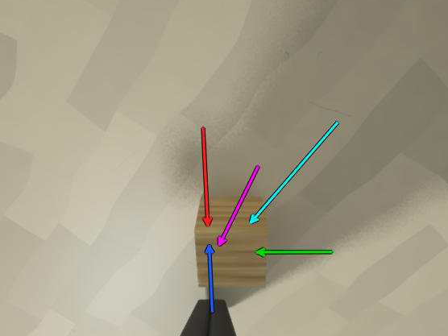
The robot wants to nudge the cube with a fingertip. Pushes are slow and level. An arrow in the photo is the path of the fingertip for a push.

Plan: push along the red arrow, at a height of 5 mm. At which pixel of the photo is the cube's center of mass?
(231, 239)

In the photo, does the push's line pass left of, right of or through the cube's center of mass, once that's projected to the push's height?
Left of it

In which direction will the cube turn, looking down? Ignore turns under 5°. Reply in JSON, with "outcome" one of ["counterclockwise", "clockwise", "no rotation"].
{"outcome": "counterclockwise"}
